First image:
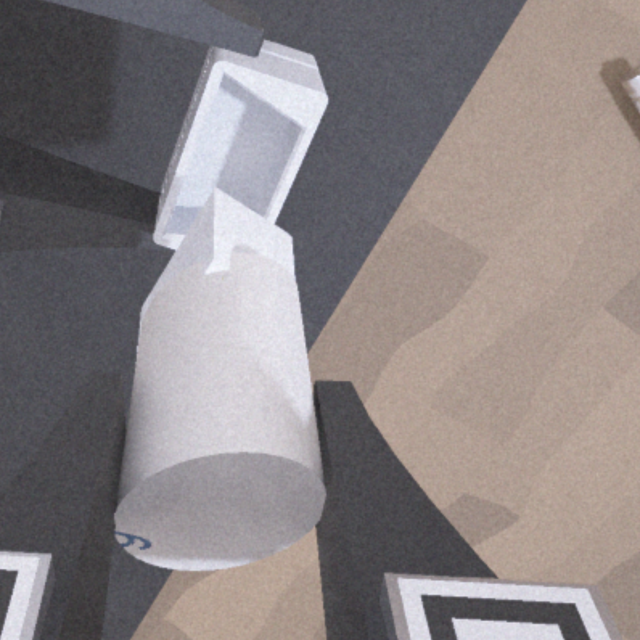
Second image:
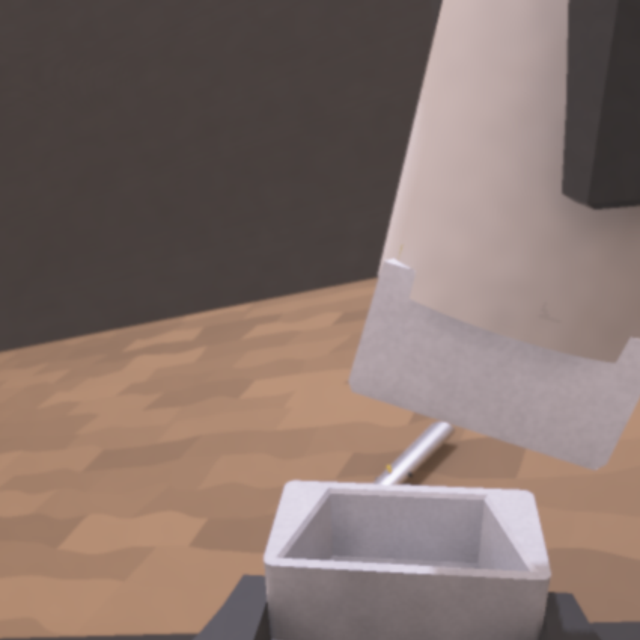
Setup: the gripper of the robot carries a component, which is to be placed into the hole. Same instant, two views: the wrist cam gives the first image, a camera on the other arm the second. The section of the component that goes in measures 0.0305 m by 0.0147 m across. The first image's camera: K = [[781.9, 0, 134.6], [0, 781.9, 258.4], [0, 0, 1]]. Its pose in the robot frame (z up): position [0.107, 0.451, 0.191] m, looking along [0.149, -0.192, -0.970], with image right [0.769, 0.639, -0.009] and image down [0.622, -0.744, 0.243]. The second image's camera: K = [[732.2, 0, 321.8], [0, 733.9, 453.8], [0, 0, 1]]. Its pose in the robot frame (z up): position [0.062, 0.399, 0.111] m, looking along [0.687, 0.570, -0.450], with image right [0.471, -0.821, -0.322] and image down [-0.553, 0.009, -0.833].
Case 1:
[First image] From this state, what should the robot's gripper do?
Tilt the component's rear end 16.8 degrees toward the viewer, pivoting on its leading end. Twist it 5.3 degrees anticlockwise, as seen from its rear end. Shift the component 2.9 mm to the right and 7.1 mm toward the viewer. Then push it straight in.
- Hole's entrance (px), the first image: [235, 173]
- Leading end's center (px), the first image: [217, 261]
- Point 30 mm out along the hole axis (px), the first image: [237, 260]
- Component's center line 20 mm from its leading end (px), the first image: [216, 363]
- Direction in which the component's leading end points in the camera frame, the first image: [0.08, -0.73, 0.68]
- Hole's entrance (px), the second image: [405, 525]
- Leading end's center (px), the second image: [472, 409]
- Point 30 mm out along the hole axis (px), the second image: [413, 316]
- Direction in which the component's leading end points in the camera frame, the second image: [-0.25, 0.86, 0.44]
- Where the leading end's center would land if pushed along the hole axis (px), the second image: [462, 529]
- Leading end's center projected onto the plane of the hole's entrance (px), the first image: [218, 209]
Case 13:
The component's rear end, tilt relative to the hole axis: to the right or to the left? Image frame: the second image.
Right
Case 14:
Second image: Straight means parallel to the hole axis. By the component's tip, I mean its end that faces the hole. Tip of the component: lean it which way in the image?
Right
